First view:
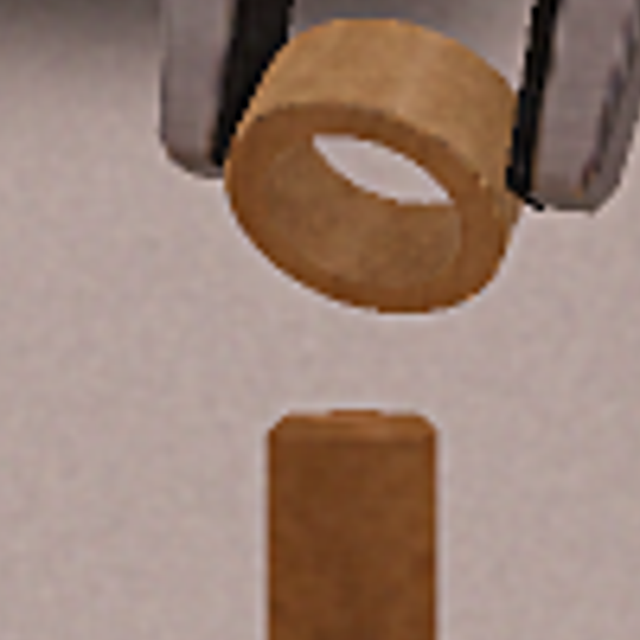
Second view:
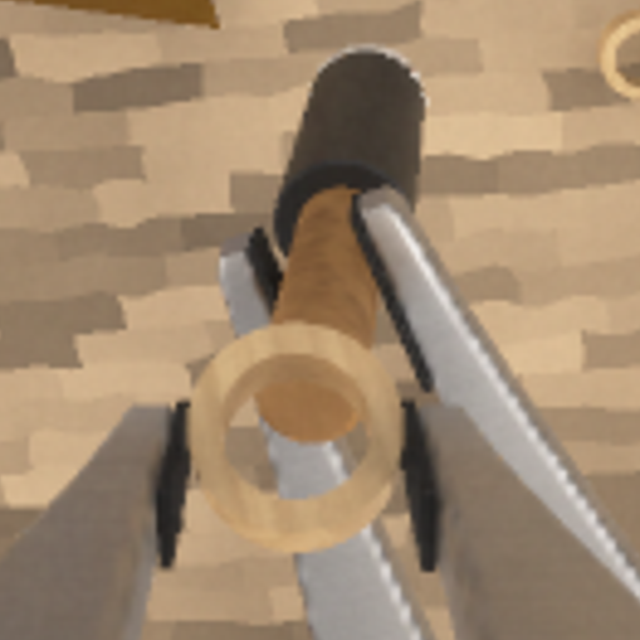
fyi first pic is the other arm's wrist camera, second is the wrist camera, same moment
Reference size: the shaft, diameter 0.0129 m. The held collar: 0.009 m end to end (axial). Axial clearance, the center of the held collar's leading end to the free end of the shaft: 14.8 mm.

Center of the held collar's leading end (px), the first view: [361, 214]
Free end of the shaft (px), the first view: [352, 416]
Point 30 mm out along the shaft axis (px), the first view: [351, 5]
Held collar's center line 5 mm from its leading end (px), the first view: [381, 168]
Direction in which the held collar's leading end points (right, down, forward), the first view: [-0.35, 0.75, -0.56]
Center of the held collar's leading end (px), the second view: [296, 449]
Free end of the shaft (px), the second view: [308, 399]
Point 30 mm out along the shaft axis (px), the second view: [281, 542]
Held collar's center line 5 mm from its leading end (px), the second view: [295, 436]
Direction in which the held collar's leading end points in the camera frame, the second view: [0.06, 0.44, 0.90]
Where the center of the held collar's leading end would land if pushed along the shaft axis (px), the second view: [309, 385]
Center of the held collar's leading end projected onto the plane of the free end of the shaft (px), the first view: [362, 414]

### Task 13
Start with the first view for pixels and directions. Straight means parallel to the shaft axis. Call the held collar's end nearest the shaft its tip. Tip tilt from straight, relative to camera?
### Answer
42.5° toward the camera.

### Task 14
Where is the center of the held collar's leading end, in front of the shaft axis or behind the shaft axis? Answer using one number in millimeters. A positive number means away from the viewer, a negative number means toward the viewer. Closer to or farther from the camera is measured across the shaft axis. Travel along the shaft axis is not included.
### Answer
2

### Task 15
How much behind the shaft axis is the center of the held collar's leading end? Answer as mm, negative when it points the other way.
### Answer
2

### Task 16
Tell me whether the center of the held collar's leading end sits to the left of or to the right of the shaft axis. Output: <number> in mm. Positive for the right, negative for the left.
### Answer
1

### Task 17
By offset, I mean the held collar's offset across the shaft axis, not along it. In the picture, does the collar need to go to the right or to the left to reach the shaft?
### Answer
It needs to go to the left.

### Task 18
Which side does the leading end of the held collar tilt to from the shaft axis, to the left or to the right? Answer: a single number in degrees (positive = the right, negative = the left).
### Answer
-18.0

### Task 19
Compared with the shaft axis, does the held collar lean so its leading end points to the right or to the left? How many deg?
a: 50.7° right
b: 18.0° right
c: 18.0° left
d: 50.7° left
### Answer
c

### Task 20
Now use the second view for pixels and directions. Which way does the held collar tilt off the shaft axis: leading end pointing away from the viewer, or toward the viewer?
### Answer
Away

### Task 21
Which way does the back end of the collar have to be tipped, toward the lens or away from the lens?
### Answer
Away from the lens

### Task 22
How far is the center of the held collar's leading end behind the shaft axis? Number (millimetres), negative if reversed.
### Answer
-2
